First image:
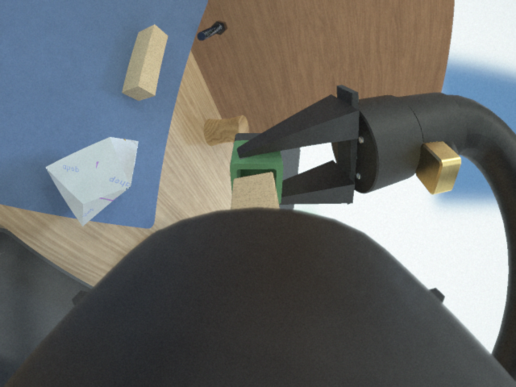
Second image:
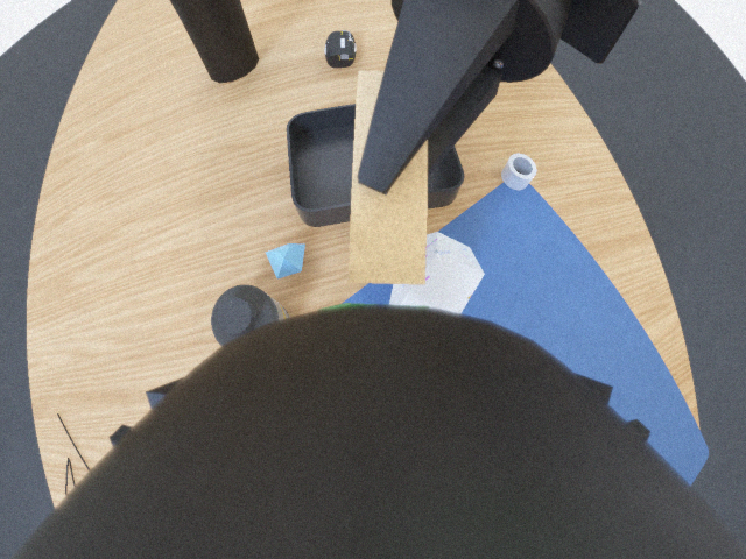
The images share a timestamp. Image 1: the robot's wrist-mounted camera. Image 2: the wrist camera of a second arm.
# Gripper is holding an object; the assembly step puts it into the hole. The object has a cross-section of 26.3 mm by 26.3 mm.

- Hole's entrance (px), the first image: [256, 185]
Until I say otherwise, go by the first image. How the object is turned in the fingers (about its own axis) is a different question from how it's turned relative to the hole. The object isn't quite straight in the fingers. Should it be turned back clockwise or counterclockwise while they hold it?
It should be turned back clockwise, 11 degrees.
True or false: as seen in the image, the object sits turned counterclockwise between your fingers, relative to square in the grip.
True
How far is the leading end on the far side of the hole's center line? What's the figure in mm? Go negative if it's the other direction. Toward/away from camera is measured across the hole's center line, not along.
-2.2
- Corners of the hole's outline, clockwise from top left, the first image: [236, 169], [276, 169], [275, 200], [238, 200]
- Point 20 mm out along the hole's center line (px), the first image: [256, 203]
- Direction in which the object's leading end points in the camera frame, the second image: [-0.03, 1.00, 0.01]
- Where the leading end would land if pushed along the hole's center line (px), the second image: [384, 308]
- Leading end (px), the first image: [256, 191]
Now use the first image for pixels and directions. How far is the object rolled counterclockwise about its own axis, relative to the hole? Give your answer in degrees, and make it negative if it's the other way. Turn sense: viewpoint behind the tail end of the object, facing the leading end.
+11
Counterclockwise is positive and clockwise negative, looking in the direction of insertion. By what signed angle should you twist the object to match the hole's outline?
-11°
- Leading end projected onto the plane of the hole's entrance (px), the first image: [256, 183]
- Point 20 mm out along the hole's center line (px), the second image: [380, 254]
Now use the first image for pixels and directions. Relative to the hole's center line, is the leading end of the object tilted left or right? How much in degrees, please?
1° left
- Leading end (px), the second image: [385, 282]
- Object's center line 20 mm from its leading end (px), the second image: [387, 229]
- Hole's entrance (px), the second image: [379, 307]
